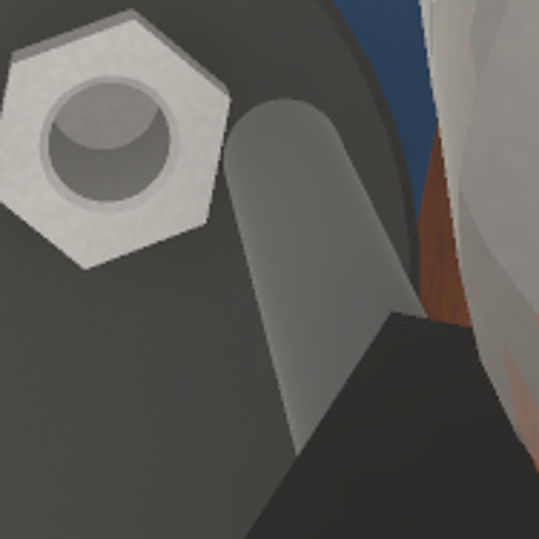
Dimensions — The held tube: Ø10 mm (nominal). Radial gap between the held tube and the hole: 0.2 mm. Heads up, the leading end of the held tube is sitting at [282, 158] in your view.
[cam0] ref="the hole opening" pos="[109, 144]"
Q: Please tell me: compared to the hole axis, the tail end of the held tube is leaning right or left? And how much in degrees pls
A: 1 degree left
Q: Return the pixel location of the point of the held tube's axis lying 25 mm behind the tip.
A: [312, 239]
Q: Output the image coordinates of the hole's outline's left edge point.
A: [48, 146]
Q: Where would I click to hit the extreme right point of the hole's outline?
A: [170, 141]
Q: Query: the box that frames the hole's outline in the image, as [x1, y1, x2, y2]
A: [48, 84, 170, 204]
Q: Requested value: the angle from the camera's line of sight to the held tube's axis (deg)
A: 14
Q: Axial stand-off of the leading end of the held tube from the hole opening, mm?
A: Hard to tell from nearly end-on: roughly 0 to 17 mm. A side view would help.
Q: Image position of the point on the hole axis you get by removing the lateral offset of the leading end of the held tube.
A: [111, 164]
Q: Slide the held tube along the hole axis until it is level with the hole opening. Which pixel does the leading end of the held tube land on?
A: [274, 138]
